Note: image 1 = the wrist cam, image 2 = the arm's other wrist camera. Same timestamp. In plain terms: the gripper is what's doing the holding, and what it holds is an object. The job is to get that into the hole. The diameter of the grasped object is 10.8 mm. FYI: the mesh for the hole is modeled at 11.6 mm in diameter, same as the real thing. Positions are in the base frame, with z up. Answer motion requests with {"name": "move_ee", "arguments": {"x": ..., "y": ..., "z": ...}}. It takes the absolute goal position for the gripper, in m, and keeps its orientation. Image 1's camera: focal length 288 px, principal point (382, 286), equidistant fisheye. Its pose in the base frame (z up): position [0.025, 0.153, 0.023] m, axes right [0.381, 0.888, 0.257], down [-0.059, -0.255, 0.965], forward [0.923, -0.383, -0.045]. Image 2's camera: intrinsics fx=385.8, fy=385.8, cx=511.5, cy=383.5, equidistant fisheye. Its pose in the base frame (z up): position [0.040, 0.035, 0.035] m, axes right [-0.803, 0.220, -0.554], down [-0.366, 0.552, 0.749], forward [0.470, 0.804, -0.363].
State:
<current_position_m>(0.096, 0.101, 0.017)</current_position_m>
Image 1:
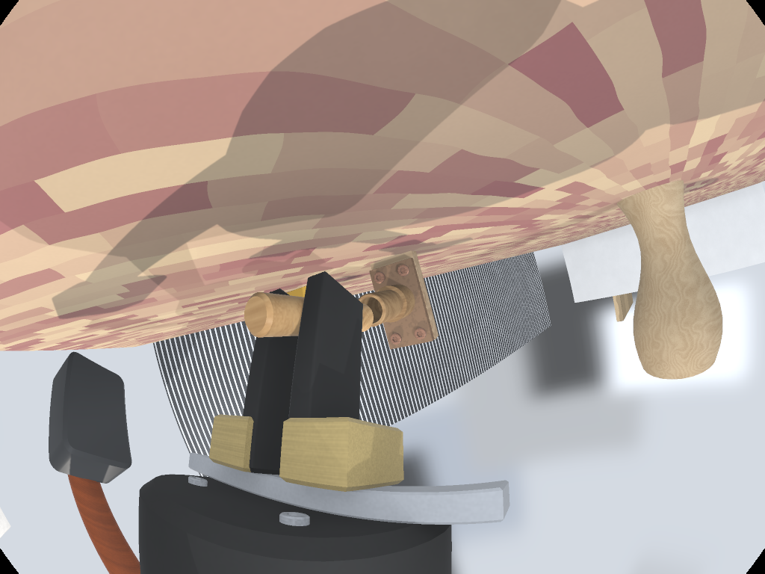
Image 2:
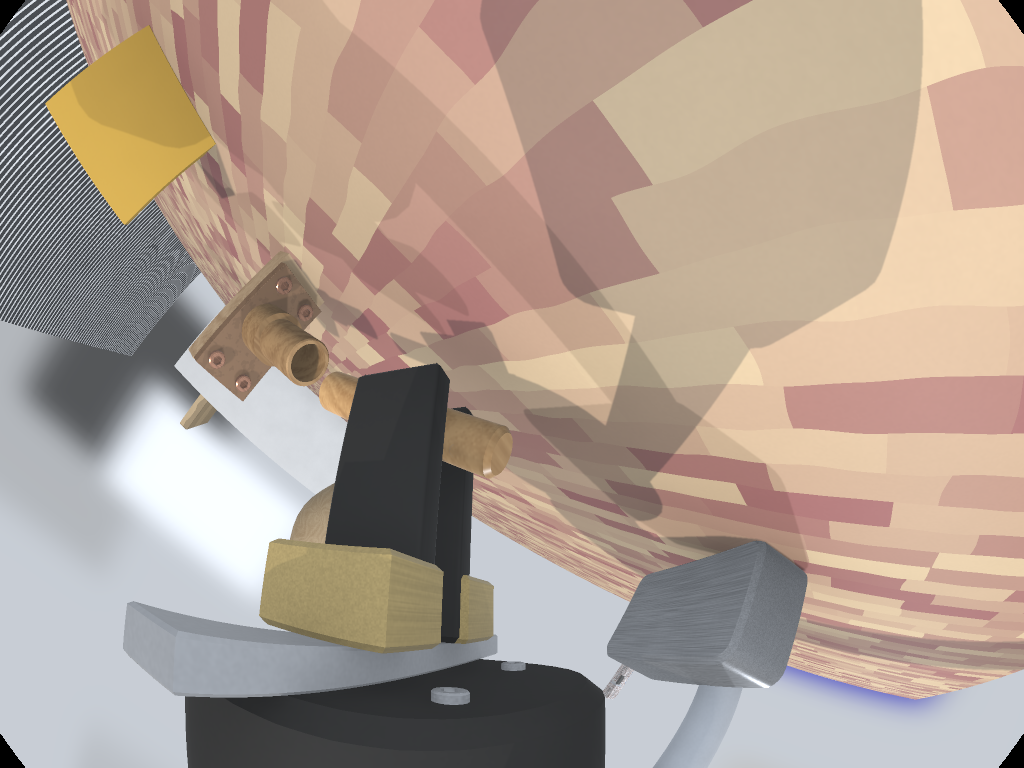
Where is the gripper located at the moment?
(0.096, 0.101, 0.017)
